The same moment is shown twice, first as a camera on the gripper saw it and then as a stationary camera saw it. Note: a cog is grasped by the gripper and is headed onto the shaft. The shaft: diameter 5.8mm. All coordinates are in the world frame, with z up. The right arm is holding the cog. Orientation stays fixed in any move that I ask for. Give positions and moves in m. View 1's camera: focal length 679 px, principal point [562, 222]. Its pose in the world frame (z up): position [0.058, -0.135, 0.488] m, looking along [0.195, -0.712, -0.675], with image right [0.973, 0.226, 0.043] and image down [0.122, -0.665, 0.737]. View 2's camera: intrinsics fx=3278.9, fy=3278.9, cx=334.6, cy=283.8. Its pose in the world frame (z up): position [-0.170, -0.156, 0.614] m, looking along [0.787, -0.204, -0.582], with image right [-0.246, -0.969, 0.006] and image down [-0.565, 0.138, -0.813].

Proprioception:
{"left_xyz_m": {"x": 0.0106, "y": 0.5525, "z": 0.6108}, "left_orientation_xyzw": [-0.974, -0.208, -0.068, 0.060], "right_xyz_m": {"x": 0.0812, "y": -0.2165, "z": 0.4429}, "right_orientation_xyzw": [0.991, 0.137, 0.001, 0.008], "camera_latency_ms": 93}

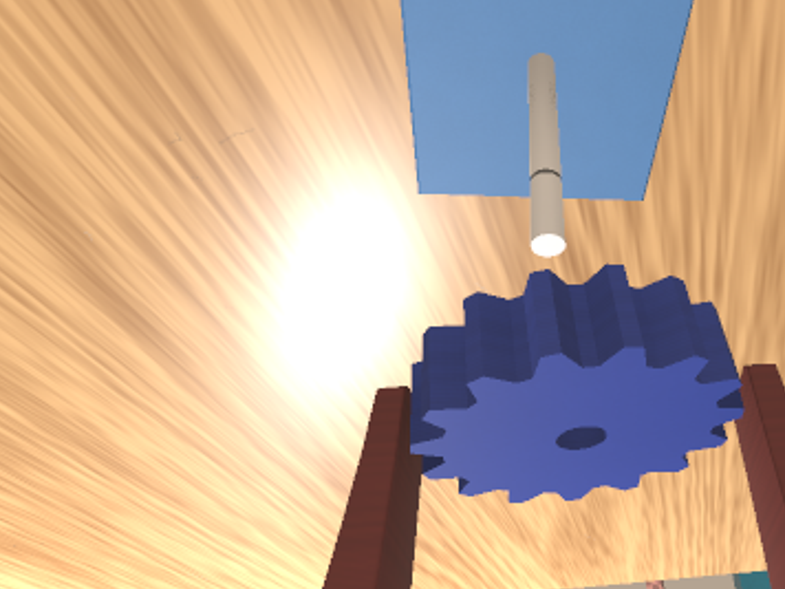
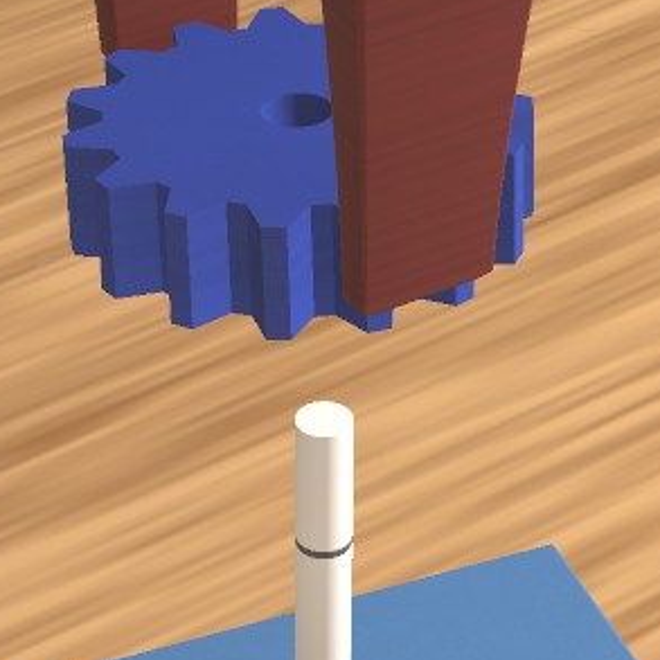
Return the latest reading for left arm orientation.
[-0.974, -0.208, -0.068, 0.060]

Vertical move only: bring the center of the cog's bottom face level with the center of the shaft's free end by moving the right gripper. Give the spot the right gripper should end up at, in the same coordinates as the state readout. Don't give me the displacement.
{"x": 0.0812, "y": -0.2165, "z": 0.4198}
